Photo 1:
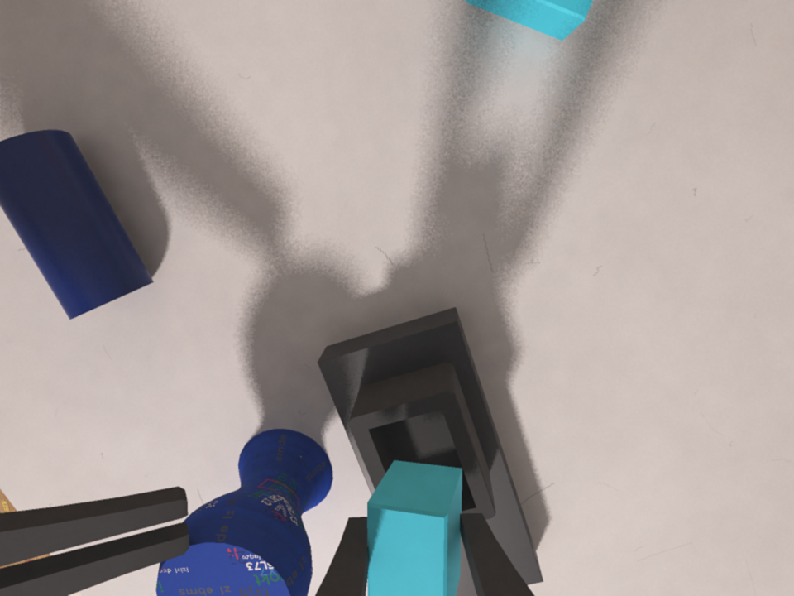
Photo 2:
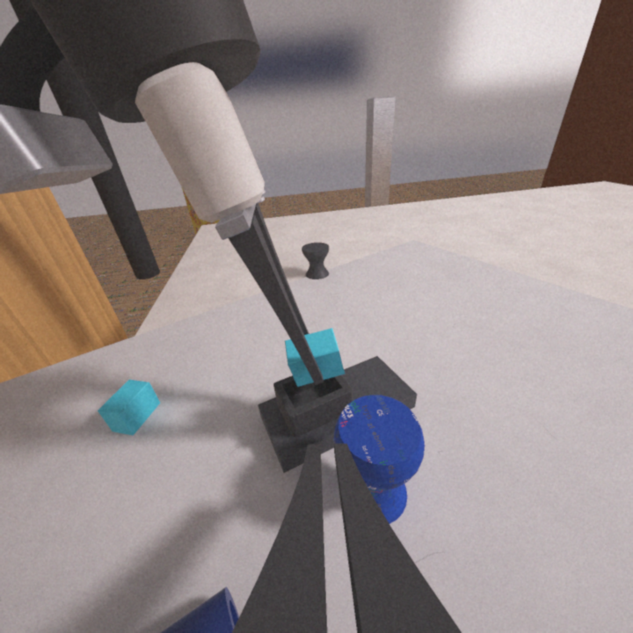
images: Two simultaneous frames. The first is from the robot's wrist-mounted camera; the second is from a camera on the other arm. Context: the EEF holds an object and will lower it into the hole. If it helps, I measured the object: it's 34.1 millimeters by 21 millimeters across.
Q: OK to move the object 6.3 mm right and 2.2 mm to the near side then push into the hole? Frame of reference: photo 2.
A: Not yet. That move goes the wrong way. Tilt the object's rear end 9° right and 11° to the far side, pivoting on its leading end. Twist it 18° counterclockwise, as seen from its rear end. Shift the object 6.3 mm left and 2.2 mm to the near side. Then guide it straight in.
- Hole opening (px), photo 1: (423, 469)
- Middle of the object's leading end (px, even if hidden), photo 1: (427, 516)
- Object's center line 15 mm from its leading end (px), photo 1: (416, 544)
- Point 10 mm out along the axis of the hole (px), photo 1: (422, 488)
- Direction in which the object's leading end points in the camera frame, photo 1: [0.26, -0.11, 0.96]
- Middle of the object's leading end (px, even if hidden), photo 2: (318, 368)
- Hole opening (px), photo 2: (311, 386)
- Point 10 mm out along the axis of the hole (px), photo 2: (310, 376)
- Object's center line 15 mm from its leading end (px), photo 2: (314, 356)
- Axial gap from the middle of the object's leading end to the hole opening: 14.8 mm
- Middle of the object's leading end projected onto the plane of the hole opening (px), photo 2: (320, 383)
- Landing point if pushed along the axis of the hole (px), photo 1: (428, 486)
